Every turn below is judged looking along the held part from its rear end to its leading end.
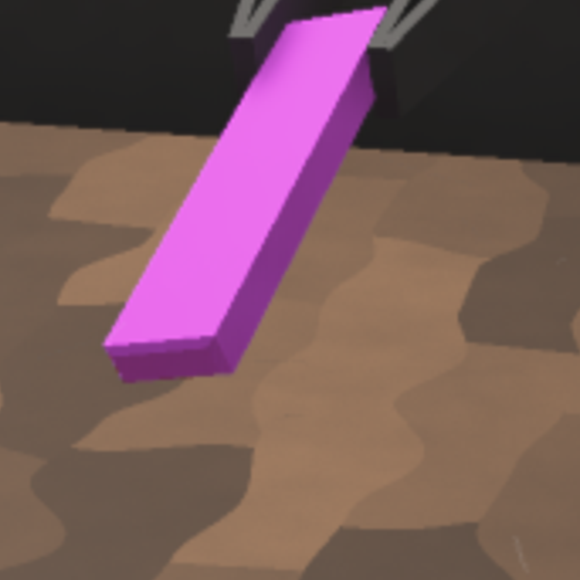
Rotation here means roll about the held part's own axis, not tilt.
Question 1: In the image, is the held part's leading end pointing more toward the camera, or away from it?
toward

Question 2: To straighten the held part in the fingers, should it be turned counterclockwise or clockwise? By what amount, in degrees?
14° counterclockwise
